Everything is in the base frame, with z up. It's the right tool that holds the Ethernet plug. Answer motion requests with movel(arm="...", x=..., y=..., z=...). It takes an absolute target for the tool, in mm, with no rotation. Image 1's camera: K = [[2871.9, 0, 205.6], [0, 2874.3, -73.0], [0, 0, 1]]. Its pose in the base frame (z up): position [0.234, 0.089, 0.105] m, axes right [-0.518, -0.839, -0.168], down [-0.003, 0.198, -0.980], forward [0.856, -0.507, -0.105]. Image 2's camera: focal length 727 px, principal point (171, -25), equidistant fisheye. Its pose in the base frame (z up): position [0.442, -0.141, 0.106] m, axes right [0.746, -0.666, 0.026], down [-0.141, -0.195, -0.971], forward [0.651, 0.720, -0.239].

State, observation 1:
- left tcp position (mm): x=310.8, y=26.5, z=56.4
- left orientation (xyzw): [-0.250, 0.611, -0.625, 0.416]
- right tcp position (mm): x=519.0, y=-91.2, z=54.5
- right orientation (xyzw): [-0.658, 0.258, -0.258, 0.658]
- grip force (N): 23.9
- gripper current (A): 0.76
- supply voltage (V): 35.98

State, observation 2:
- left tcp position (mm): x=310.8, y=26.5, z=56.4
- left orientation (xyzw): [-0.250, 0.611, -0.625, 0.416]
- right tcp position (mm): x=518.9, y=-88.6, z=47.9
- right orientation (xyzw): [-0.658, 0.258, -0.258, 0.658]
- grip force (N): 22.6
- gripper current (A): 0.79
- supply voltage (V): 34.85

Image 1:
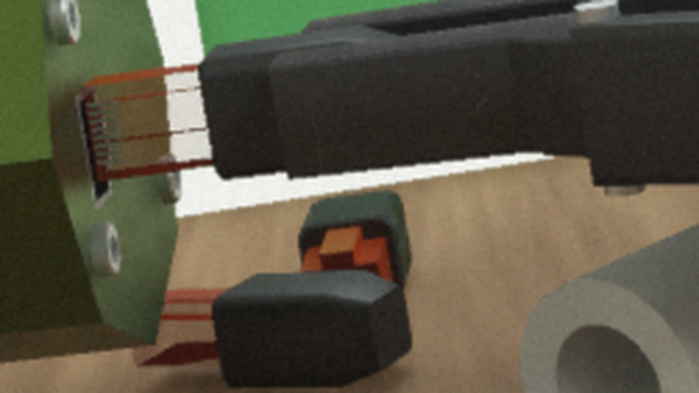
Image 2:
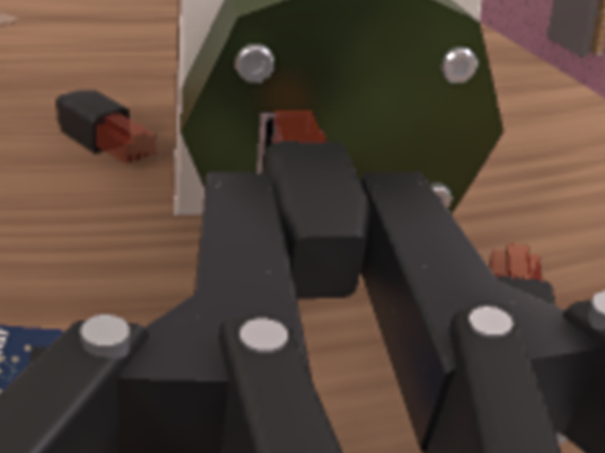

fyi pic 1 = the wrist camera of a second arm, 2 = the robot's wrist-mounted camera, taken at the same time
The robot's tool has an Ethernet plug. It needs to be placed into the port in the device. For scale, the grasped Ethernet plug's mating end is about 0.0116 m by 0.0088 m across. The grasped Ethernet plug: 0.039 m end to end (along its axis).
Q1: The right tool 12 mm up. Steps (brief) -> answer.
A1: Now at x=518.9, y=-88.6, z=47.9
Move by x=0.0, y=0.0, z=12.0
x: 518.9 + 0.0 = 518.9
y: -88.6 + 0.0 = -88.6
z: 47.9 + 12.0 = 59.9
=> movel(arm="right", x=518.9, y=-88.6, z=59.9)

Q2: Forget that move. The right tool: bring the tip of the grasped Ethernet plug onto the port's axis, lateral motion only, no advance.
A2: movel(arm="right", x=518.1, y=-87.9, z=46.1)
